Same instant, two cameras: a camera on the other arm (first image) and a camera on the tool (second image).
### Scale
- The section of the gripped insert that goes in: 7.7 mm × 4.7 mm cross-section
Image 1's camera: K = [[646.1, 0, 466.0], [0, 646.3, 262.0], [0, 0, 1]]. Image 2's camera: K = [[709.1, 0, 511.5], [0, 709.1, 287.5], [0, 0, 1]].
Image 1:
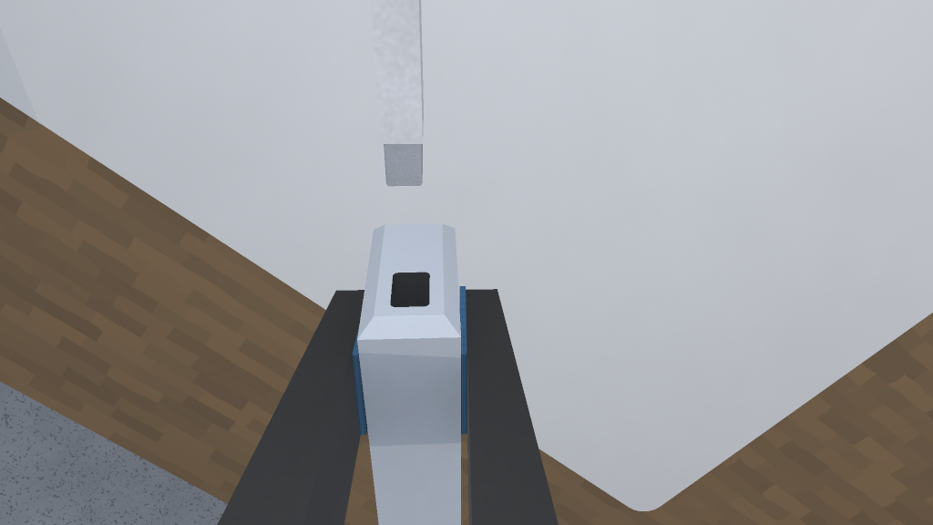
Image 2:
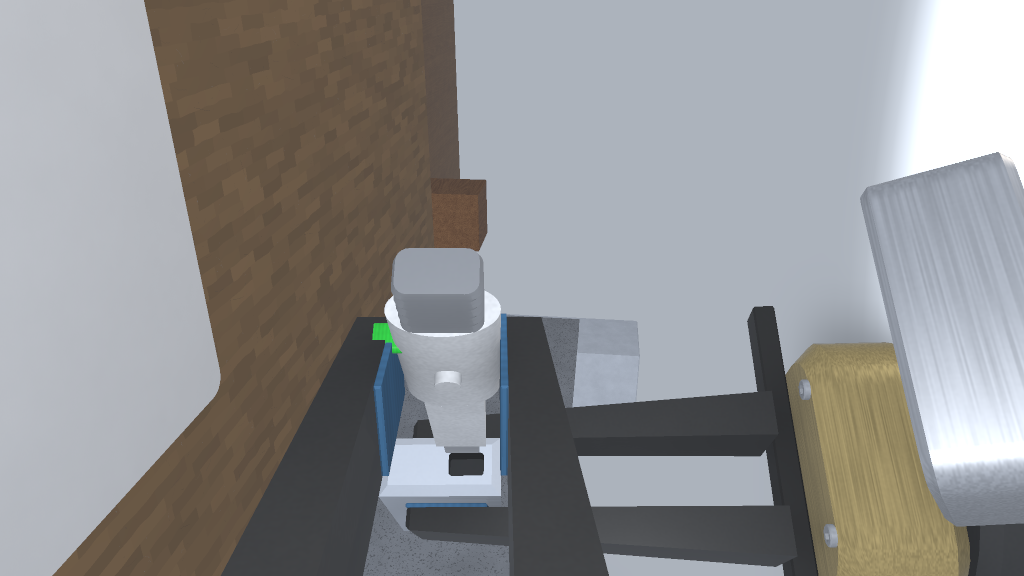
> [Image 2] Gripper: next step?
It's lined up and straight, so slide it straight in.
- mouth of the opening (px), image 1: (410, 289)
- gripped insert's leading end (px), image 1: (405, 173)
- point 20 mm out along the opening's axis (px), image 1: (404, 167)
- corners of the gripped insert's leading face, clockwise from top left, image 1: (389, 161), (423, 161), (422, 186), (386, 186)
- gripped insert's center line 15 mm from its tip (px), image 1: (400, 61)
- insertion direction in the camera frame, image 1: [0.00, 0.83, 0.56]
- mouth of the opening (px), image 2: (466, 464)
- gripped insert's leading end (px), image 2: (462, 443)
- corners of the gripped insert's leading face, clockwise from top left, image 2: (445, 433), (479, 433), (479, 453), (445, 453)
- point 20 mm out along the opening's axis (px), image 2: (462, 442)
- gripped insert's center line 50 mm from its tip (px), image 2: (450, 358)
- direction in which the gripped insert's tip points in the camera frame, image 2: [-0.02, 0.47, 0.88]
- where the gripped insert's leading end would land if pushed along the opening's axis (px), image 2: (466, 463)
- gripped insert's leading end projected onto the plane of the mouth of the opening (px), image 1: (411, 288)
